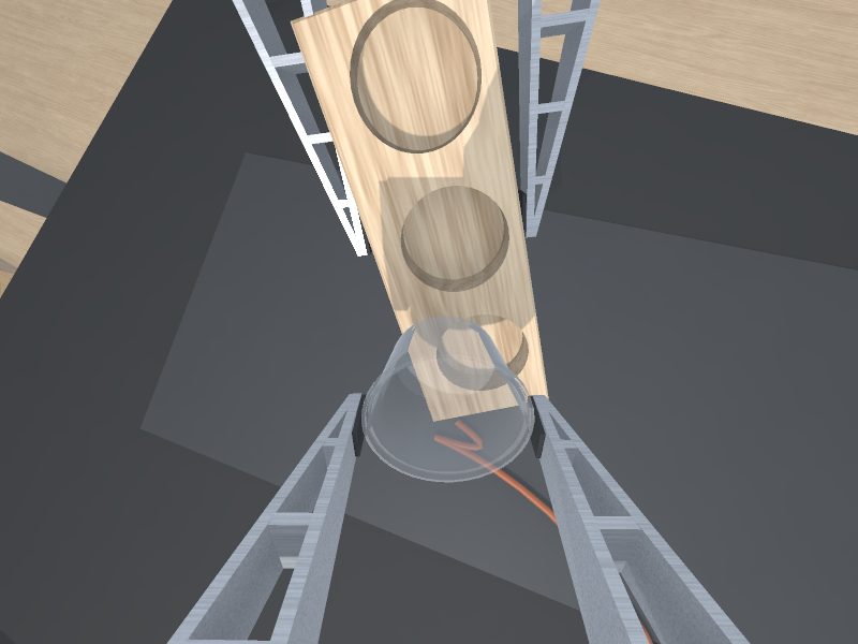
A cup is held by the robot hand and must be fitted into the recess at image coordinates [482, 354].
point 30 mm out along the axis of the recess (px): (491,400)
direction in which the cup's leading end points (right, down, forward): [0.01, -0.49, 0.87]
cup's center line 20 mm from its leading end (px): (446,398)
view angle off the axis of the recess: 35 deg
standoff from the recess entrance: 24.8 mm
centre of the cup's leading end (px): (444,361)
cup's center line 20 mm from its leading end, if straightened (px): (446,398)
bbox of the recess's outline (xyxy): [436, 314, 528, 390]
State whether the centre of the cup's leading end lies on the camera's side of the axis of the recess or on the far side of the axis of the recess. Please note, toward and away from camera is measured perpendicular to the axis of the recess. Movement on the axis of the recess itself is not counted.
camera's side
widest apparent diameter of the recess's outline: 92 px
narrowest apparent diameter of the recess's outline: 75 px
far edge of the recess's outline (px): (485,390)
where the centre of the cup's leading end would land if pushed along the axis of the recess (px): (443,327)
